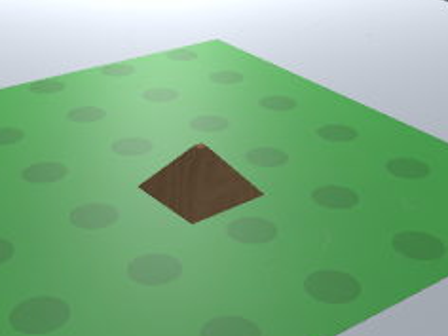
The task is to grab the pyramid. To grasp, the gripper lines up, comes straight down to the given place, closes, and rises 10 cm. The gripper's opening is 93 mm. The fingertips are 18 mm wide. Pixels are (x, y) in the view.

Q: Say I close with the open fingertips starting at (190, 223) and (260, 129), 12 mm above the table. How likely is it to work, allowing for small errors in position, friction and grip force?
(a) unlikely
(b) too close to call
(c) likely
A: a
